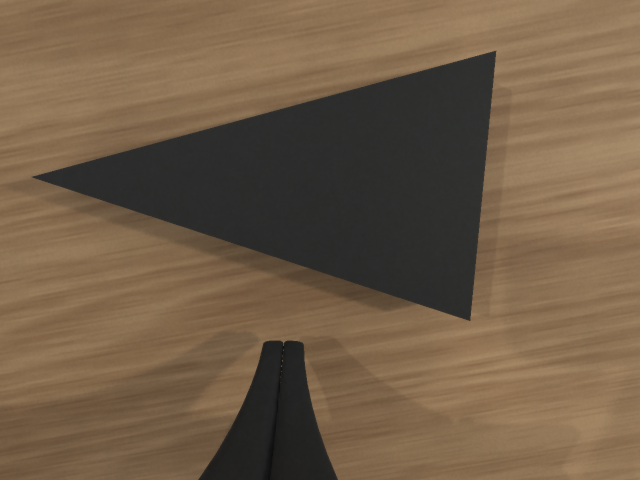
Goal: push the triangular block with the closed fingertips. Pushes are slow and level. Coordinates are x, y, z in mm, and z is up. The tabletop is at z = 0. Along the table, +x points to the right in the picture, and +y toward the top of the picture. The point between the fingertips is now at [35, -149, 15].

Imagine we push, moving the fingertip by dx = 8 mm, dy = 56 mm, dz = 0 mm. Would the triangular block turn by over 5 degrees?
Yes.
